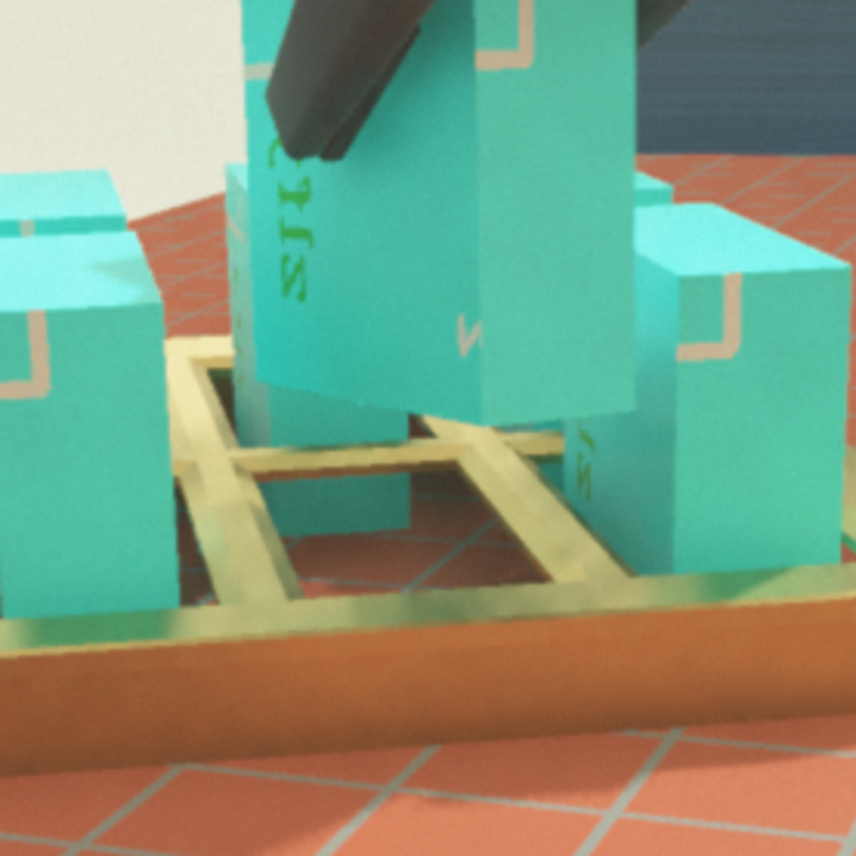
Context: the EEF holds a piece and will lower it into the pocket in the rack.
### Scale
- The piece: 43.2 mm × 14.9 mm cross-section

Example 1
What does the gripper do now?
Tilt the piece's upper end 4.6° towards the camera, pivoting on its bottom. Roll it 19.7° clockwise, as seen from its upper end. Move the piece 4.0 mm left and 3.6 mm away from the camera. Then guide it straight in.
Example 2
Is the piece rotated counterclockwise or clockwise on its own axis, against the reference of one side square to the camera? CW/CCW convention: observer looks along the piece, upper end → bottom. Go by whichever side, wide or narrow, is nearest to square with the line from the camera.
Counterclockwise
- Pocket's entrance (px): (390, 512)
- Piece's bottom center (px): (431, 395)
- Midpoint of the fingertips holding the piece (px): (405, 122)
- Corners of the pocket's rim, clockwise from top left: (249, 460), (456, 448), (561, 575), (308, 592)
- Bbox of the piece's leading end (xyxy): [255, 368, 634, 427]
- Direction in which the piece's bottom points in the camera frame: [0.03, 0.96, 0.26]
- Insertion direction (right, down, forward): [0.03, 0.94, 0.34]
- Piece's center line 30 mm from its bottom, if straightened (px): (425, 52)
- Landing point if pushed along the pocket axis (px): (433, 521)
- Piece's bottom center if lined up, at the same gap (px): (387, 388)
